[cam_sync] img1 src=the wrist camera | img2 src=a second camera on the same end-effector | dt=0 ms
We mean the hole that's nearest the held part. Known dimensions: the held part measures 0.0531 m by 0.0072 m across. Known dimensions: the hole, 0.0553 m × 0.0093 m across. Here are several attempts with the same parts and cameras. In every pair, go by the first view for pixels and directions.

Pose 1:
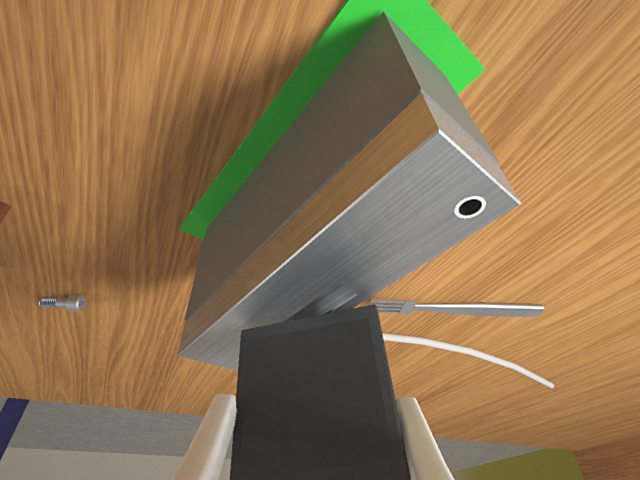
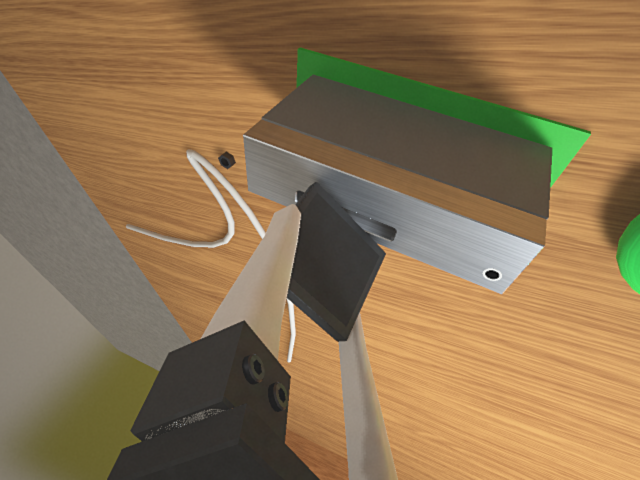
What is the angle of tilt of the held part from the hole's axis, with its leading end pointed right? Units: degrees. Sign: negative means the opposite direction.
-2
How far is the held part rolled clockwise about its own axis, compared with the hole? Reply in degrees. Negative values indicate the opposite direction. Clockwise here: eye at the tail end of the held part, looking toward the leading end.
36
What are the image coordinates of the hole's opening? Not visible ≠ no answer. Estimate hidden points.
(302, 320)
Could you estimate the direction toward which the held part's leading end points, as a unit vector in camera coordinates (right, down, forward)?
[-0.07, -0.76, 0.64]

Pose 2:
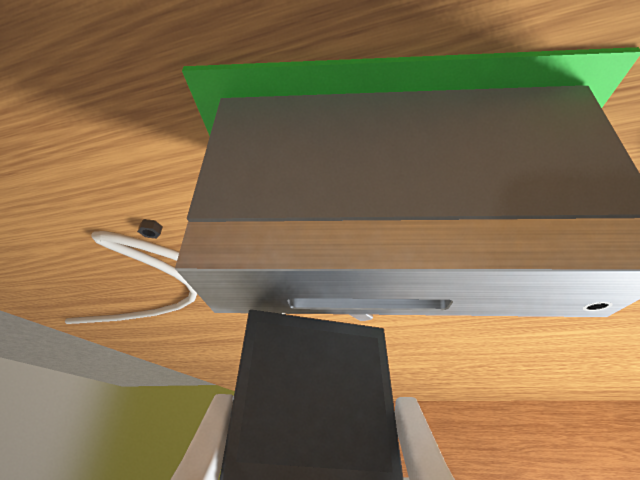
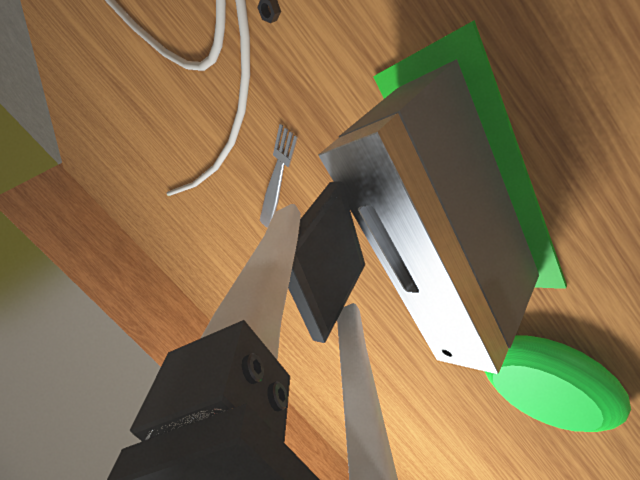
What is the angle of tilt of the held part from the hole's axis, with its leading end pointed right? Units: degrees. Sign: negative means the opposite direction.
-2
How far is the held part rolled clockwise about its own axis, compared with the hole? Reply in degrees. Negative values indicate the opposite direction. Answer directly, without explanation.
17
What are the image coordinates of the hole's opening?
(368, 304)
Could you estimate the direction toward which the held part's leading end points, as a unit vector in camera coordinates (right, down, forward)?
[0.01, -0.72, 0.69]

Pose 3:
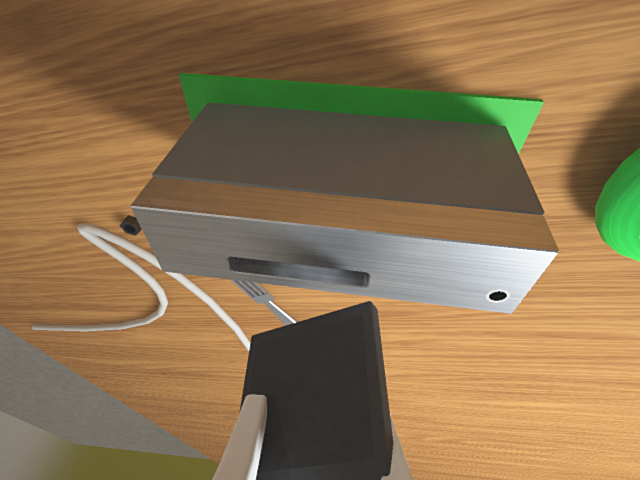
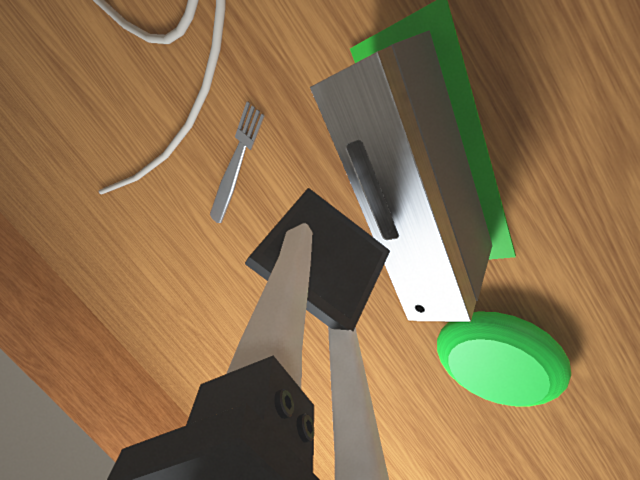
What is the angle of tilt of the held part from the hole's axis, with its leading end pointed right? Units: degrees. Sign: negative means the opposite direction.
-7
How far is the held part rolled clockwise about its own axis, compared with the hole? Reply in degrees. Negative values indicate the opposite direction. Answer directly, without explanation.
-30
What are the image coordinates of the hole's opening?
(297, 272)
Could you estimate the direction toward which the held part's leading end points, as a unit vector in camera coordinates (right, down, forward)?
[0.01, -0.72, 0.69]

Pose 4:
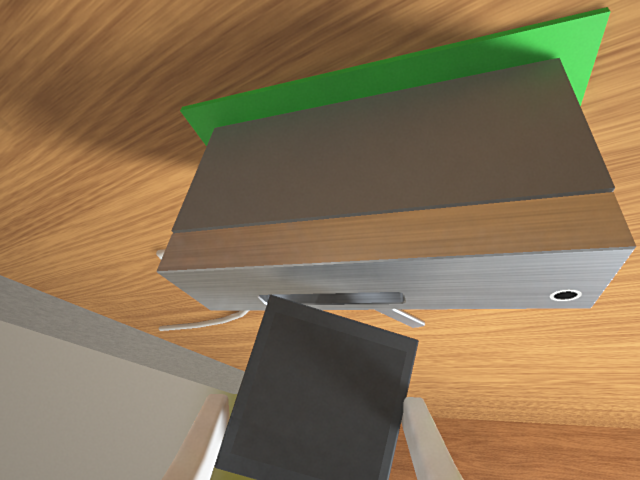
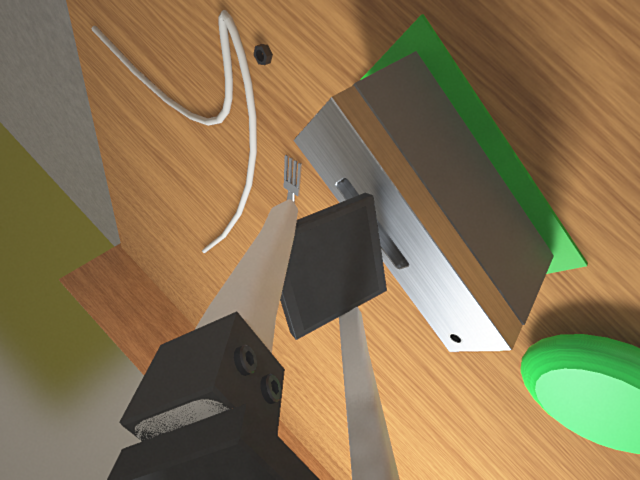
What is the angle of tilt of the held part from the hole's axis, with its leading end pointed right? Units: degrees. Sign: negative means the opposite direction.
10
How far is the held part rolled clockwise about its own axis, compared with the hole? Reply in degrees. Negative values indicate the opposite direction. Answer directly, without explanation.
28
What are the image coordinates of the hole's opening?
(328, 299)
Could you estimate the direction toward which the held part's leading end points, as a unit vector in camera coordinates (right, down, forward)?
[0.28, -0.93, 0.24]

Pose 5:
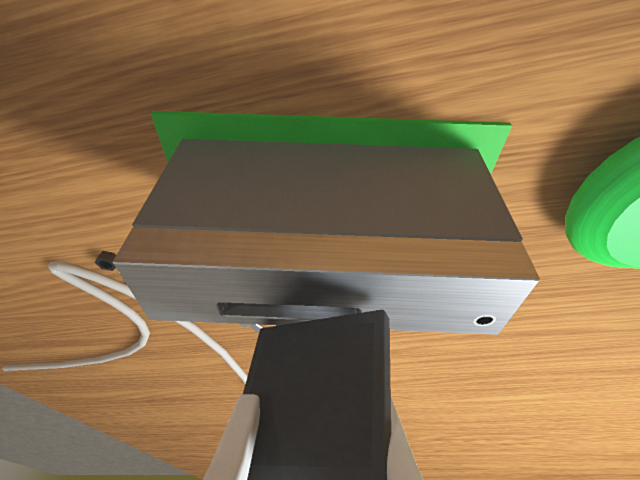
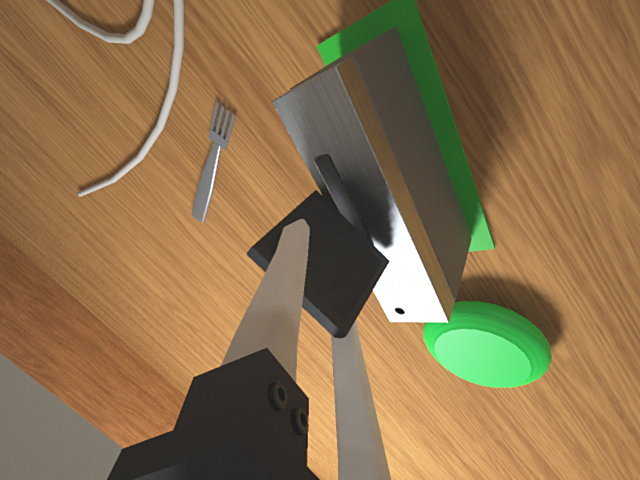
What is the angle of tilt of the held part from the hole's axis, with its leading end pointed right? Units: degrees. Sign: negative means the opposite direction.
5
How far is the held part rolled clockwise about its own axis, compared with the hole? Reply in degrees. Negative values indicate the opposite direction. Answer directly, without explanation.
-27
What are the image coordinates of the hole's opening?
(289, 312)
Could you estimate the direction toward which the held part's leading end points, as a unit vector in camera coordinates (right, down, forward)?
[0.12, -0.71, 0.69]

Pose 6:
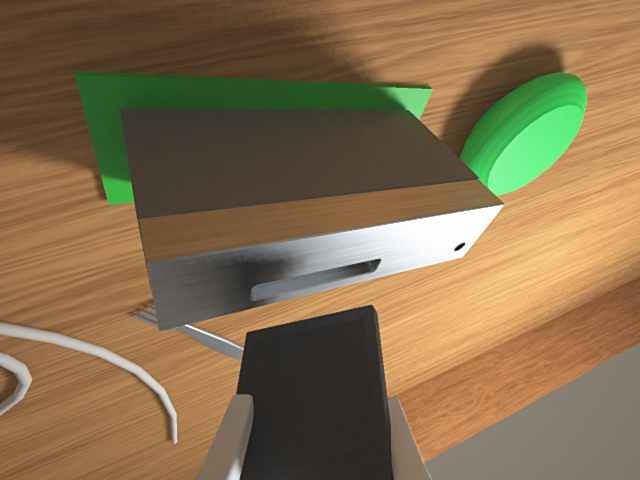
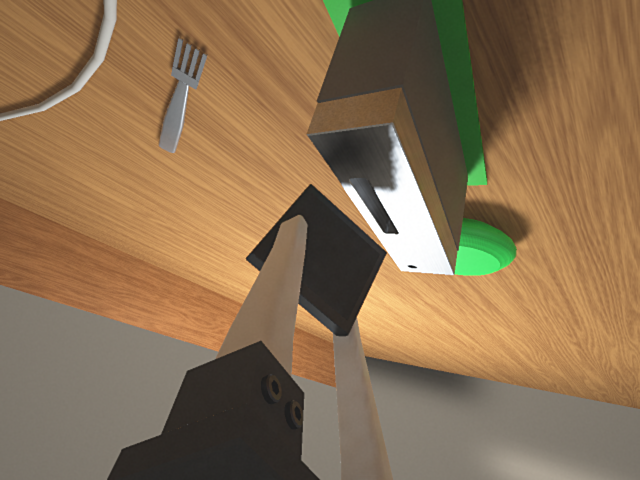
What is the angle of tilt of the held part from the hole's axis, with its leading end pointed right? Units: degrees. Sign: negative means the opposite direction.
22
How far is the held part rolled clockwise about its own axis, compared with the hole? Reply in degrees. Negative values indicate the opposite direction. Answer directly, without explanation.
-36
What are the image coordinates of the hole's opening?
(320, 278)
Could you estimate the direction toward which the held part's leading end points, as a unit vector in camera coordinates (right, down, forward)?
[0.01, -0.72, 0.69]
